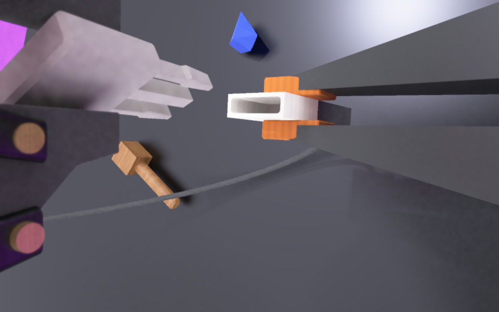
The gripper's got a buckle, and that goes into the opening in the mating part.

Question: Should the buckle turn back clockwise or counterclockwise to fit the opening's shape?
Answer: clockwise
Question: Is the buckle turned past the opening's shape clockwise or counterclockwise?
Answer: counterclockwise
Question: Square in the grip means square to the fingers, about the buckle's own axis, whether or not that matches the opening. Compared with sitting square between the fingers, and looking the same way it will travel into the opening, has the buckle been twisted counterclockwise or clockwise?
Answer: counterclockwise
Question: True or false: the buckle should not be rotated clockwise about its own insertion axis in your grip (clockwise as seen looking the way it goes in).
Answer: False
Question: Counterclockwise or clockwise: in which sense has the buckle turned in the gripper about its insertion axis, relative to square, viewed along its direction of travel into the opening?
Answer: Counterclockwise
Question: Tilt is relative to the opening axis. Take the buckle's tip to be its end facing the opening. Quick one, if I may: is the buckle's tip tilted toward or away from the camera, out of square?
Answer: Away
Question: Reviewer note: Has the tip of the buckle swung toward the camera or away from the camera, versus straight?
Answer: The tip has swung 9° away from the camera.
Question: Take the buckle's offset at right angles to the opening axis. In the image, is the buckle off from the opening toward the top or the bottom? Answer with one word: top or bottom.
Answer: bottom
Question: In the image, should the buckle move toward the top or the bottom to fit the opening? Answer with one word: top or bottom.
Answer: top
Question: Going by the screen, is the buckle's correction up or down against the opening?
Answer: The correction is up on the screen.
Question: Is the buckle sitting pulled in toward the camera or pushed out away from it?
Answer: Pushed out away from the camera, 1.6 mm.
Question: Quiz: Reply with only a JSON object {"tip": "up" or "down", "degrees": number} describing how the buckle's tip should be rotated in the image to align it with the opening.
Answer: {"tip": "up", "degrees": 2}
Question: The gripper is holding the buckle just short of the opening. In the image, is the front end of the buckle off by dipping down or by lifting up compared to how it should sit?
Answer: down
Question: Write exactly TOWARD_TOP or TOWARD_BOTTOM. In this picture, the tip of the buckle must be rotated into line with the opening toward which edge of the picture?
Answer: TOWARD_TOP
